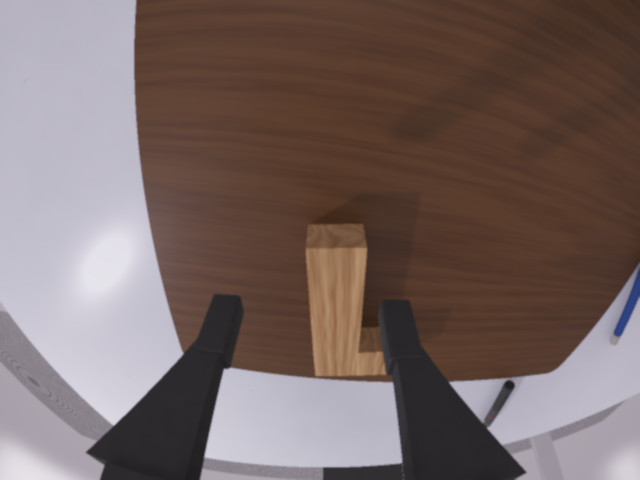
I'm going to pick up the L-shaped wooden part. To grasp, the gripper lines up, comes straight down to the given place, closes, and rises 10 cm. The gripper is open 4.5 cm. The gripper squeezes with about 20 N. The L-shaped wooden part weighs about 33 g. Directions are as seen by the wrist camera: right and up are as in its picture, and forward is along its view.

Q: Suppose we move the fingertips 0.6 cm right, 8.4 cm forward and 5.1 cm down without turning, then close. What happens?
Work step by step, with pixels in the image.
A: Open fingertips: [287, 357] and [360, 359]
Their height above the table: 0.7 cm
Way in: a finger hits the L-shaped wooden part at [376, 374].
Answer: A finger hits the L-shaped wooden part on the way in.
